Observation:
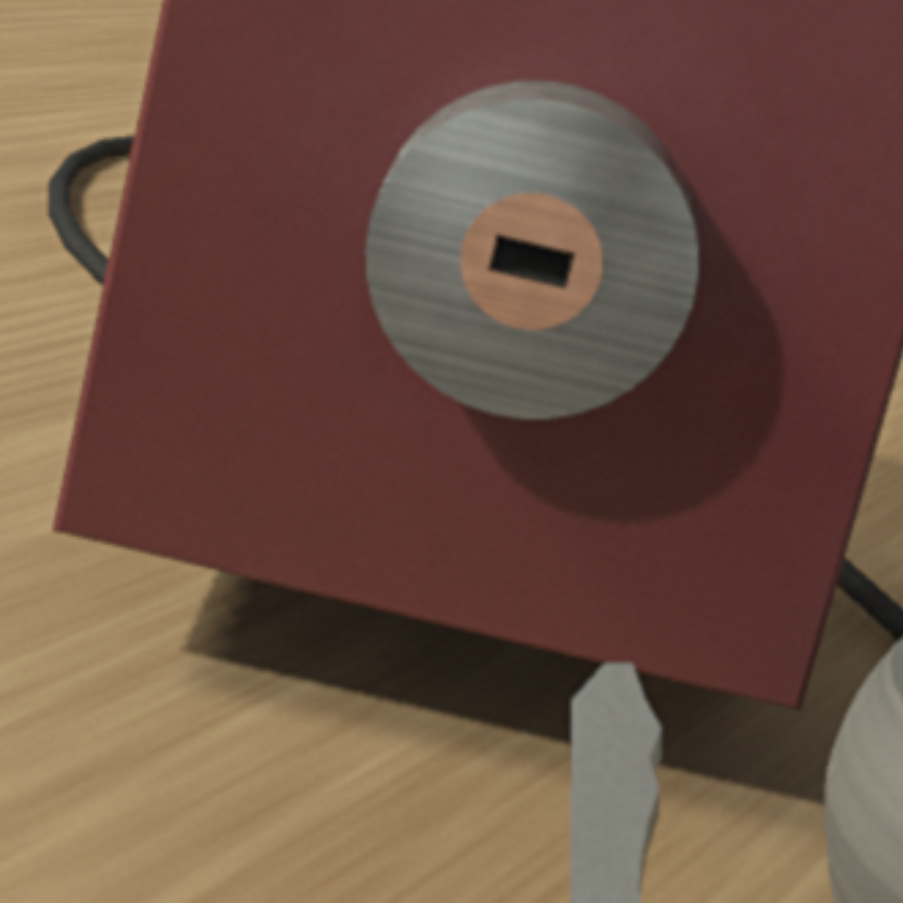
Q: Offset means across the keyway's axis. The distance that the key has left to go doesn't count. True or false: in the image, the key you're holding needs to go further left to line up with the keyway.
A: True
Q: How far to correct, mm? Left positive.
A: 9.4 mm
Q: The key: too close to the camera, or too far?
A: Too far
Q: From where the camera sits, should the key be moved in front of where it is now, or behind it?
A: in front
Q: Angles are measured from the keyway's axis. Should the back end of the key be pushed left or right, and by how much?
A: Left, 3°
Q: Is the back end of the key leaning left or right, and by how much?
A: Right, 3°
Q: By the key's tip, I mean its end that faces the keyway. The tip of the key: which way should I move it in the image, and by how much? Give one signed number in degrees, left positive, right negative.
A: -3°
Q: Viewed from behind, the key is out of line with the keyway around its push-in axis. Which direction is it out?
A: Counterclockwise
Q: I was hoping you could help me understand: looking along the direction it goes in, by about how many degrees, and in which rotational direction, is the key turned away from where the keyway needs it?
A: 15° counterclockwise
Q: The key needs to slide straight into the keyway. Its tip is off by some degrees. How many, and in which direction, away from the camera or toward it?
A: 17 degrees, toward the camera.
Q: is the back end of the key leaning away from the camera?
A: yes
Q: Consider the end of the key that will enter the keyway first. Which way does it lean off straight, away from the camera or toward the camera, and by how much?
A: Toward the camera, 17°
